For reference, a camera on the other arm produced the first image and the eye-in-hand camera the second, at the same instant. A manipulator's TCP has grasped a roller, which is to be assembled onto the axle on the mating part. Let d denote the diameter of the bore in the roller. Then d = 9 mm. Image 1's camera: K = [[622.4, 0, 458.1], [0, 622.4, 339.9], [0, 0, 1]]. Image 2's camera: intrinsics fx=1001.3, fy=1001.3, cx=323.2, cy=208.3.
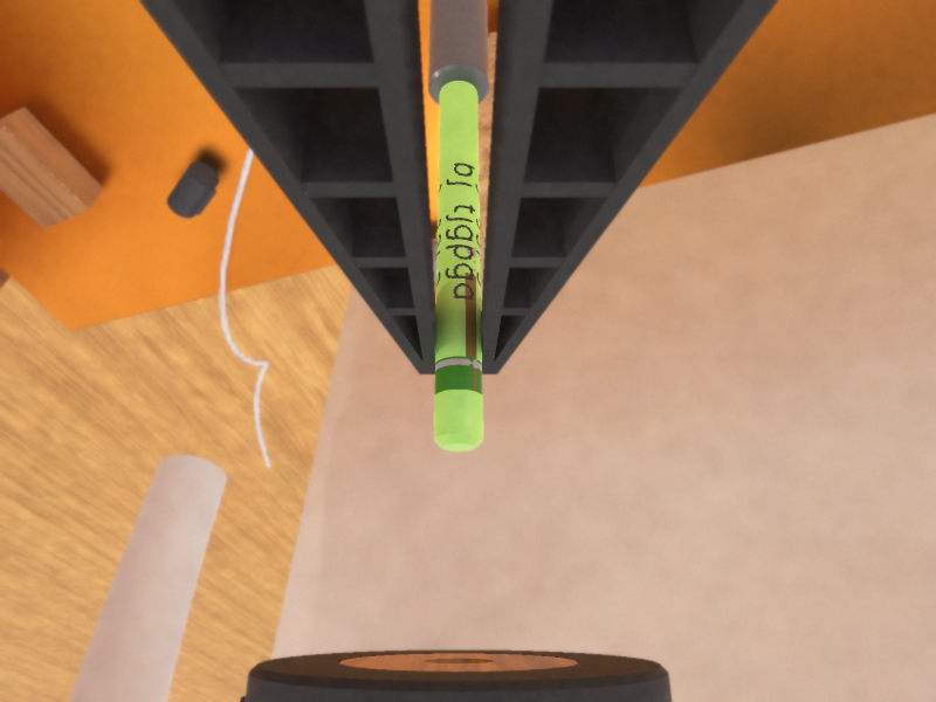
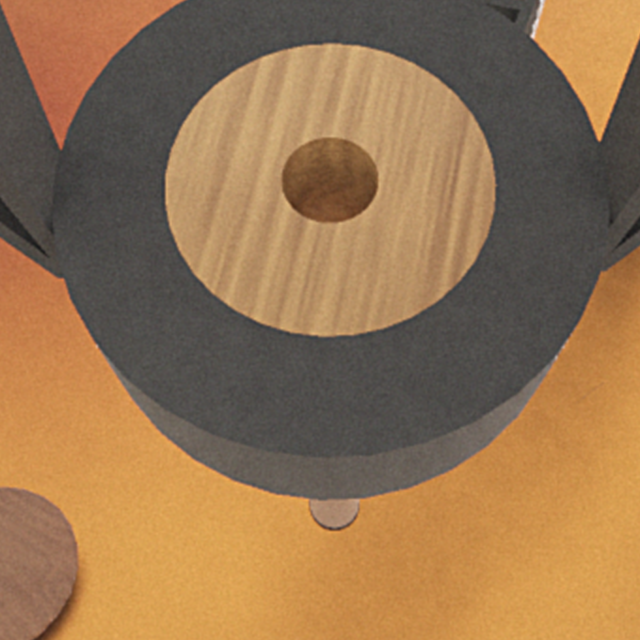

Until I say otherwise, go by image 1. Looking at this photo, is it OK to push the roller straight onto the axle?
Yes. It's lined up and straight, so slide it straight on.
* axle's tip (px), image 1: (458, 447)
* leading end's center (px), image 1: (458, 660)
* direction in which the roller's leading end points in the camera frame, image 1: [0.00, -0.92, 0.40]
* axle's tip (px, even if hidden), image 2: (332, 345)
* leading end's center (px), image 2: (331, 262)
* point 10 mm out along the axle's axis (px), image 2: (331, 319)
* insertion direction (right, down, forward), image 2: [0.01, 0.45, 0.89]
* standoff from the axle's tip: 27.6 mm
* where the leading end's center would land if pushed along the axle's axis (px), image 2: (332, 345)
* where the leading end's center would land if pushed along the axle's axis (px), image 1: (458, 447)
